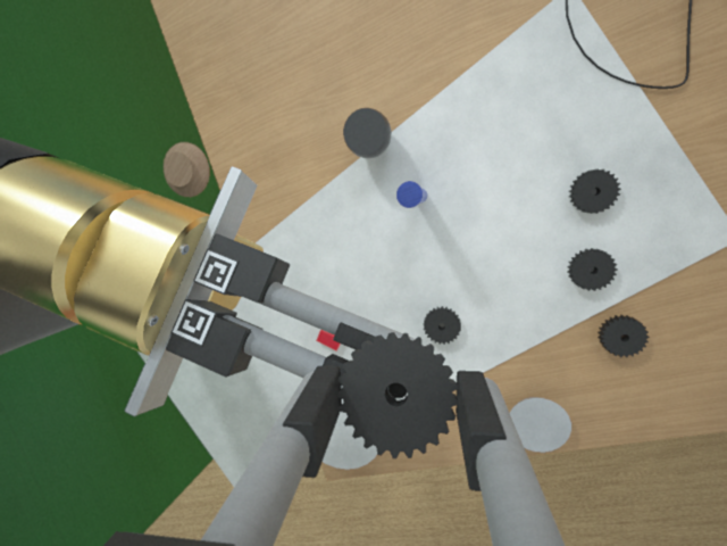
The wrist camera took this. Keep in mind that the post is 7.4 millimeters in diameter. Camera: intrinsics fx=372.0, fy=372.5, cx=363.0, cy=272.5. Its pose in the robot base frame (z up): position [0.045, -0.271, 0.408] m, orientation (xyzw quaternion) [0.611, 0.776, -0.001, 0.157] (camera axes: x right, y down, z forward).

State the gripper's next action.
It's lined up and straight, so guide it straight on.
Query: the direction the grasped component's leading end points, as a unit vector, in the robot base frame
[0.33, -0.02, -0.94]
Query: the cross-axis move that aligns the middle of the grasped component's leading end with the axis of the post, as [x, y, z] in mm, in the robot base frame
[0.2, 0.1, 0.1]
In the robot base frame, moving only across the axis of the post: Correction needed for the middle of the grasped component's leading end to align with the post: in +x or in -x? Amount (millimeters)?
+x, 0.2 mm
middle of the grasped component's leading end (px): [398, 388]
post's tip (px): [398, 388]
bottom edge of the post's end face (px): [398, 397]
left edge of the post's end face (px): [389, 388]
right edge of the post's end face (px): [407, 388]
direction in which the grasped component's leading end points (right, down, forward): [0.15, 0.13, 0.98]
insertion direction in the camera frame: [0.15, 0.13, 0.98]
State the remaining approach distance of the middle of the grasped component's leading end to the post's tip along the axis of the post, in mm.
Unclear when looking along the axis: probably 0 to 5 mm. A look from the side would help.
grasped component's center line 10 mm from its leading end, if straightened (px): [396, 393]
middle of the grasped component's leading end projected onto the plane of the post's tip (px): [398, 388]
